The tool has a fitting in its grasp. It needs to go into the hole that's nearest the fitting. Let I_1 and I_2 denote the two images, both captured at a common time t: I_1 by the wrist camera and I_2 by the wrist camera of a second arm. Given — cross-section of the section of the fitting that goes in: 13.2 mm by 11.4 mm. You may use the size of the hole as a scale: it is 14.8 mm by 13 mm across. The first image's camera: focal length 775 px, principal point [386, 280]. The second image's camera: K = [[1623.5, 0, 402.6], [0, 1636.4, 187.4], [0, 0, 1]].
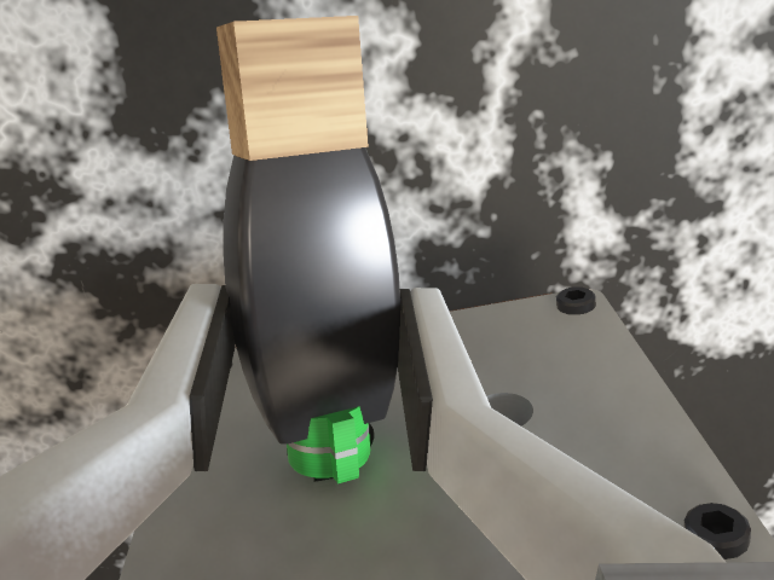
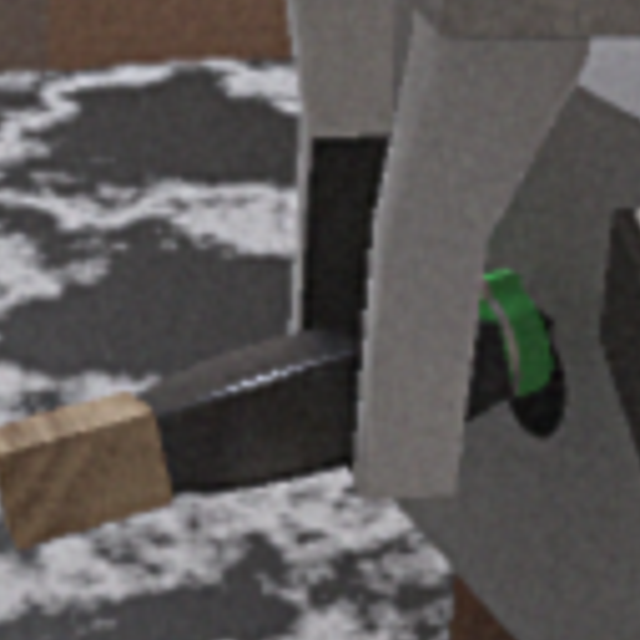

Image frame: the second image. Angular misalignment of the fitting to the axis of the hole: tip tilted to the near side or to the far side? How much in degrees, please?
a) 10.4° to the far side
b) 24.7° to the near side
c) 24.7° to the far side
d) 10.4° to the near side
d

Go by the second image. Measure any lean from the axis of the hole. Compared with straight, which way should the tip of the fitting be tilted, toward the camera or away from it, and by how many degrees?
Away from the camera, 10.4°

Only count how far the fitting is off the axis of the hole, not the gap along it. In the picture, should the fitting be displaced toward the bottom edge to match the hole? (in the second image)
Yes

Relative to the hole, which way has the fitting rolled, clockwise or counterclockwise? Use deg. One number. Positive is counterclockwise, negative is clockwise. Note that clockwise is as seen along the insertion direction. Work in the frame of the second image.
21.1

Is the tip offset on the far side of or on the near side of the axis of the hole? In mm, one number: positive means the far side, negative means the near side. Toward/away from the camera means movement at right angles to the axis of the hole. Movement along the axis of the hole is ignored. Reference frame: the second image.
-3

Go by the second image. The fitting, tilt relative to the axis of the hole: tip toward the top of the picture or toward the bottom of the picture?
Up
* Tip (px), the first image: [329, 457]
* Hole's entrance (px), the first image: [330, 440]
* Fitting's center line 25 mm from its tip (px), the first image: [312, 285]
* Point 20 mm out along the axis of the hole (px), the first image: [301, 323]
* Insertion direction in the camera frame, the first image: [0.16, 0.88, 0.44]
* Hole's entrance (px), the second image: [533, 380]
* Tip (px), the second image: [528, 337]
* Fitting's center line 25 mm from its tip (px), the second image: [312, 398]
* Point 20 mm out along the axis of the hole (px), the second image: [372, 409]
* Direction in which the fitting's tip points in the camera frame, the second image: [0.92, -0.23, 0.31]
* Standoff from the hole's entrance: 1 mm
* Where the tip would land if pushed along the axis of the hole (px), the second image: [538, 335]
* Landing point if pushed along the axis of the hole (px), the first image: [331, 464]
